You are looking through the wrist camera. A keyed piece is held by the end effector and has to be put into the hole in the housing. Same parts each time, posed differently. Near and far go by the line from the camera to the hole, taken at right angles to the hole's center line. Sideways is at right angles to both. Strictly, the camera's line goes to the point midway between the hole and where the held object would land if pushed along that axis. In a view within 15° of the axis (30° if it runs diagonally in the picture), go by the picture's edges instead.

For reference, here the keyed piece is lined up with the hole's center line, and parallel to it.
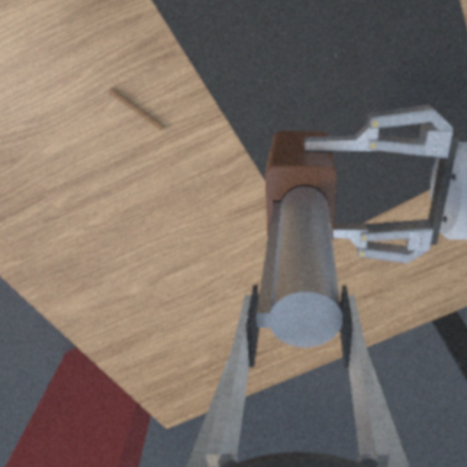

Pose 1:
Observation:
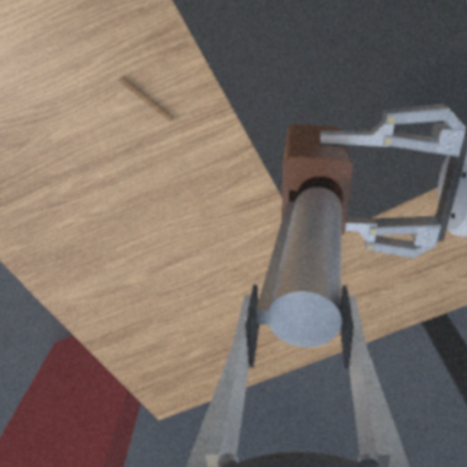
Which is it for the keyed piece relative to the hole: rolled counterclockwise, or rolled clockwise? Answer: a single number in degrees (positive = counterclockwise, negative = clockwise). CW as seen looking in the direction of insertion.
2

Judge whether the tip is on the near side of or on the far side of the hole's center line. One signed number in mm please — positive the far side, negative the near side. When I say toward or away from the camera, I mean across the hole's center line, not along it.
3
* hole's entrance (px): [319, 197]
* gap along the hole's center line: 11 mm

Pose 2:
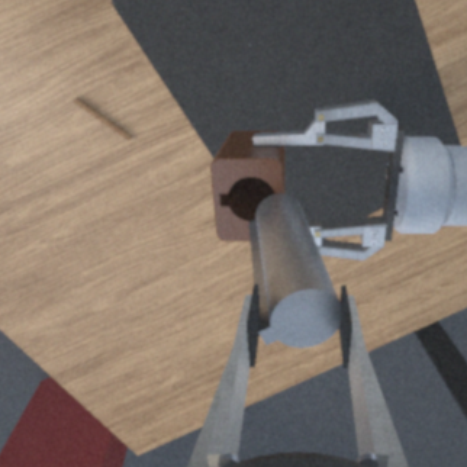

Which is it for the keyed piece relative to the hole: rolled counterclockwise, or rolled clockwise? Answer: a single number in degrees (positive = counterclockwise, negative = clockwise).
22

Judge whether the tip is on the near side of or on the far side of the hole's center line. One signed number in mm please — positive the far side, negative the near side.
6
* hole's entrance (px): [252, 199]
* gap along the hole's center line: 5 mm

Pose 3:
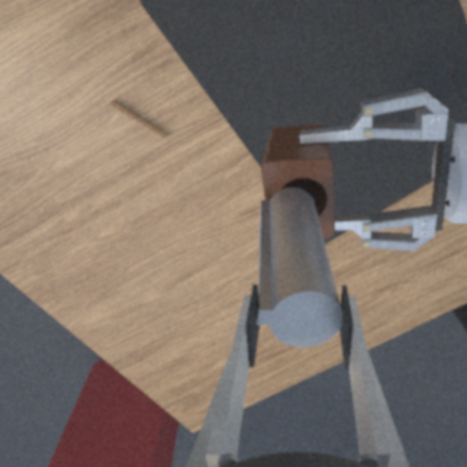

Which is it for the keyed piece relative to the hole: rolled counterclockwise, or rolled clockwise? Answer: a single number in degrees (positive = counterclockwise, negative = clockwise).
-14

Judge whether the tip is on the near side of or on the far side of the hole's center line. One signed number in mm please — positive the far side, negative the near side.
5
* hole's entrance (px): [303, 199]
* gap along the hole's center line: 4 mm

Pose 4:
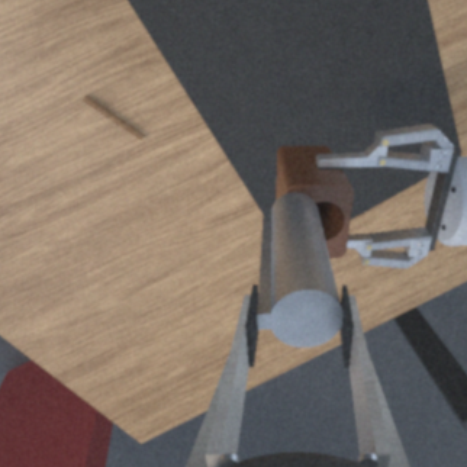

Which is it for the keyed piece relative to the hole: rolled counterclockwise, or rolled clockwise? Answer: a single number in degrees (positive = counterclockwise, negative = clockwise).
2

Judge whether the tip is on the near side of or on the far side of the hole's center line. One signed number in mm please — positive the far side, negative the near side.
-15
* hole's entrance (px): [321, 222]
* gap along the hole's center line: 4 mm

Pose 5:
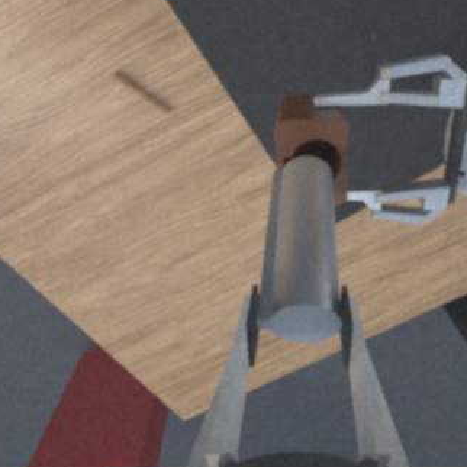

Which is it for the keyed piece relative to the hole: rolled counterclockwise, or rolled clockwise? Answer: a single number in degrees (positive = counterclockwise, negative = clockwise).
-3

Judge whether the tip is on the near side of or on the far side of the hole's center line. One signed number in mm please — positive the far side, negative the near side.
4
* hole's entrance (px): [316, 163]

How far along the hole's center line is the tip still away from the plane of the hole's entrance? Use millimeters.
Hard to tell from this far: probably 0 to 15 mm. A closer look would settle it.

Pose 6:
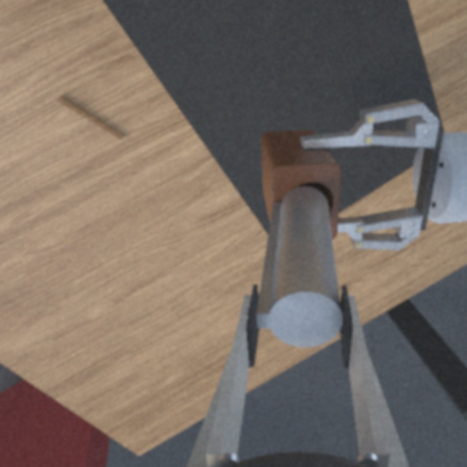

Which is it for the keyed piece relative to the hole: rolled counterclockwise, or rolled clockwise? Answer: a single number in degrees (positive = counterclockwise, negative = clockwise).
1

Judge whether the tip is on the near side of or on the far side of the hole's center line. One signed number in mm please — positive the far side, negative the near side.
-2
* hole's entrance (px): [310, 203]
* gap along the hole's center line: 6 mm

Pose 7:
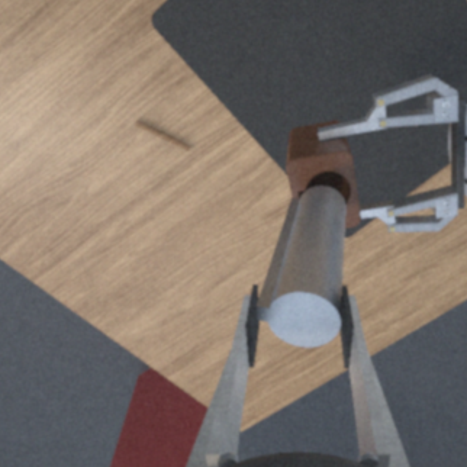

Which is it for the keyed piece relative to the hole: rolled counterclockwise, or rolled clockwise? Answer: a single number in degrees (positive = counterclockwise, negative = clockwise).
-16

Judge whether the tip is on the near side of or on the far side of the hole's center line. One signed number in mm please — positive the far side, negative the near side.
0
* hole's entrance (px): [328, 192]
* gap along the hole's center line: 21 mm
